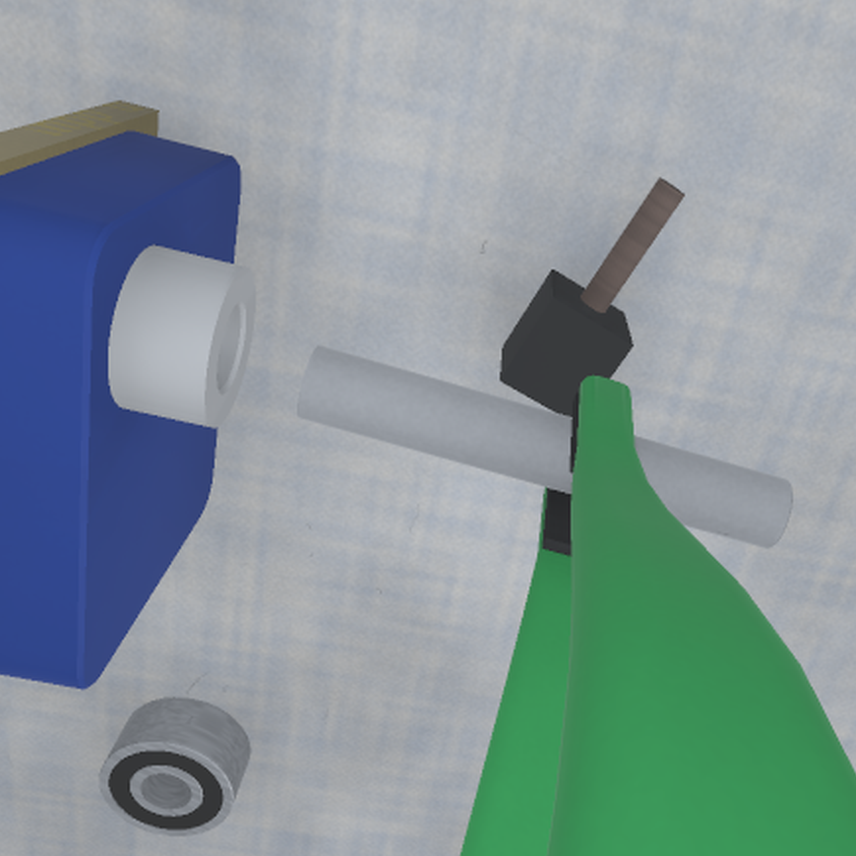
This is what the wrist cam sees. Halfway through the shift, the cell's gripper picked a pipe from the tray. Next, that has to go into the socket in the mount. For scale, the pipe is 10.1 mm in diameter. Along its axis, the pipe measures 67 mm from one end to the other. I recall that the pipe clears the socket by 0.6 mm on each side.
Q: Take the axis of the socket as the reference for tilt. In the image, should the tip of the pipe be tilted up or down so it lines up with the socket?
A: down

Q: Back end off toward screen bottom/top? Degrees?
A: Toward screen bottom, 3°

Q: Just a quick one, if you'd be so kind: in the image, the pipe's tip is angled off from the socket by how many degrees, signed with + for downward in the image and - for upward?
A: -3°

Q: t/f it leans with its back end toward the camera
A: true

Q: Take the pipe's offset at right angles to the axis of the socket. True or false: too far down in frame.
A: True

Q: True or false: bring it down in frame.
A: False
